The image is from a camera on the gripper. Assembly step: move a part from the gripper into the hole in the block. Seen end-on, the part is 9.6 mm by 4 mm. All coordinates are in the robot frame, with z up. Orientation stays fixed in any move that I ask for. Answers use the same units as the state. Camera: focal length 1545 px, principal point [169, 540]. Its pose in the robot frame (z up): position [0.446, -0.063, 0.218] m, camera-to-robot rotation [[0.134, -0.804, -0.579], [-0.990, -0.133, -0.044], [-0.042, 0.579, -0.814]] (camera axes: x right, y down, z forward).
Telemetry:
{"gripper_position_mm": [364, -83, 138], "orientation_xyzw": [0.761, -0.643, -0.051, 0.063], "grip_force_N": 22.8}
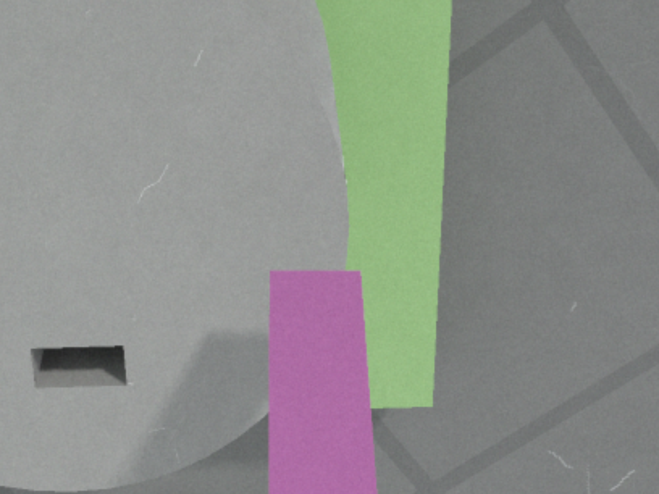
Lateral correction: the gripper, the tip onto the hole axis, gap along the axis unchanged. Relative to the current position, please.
[-19, 24, 0]
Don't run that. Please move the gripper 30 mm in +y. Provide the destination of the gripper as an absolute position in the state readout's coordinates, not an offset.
[364, -53, 138]
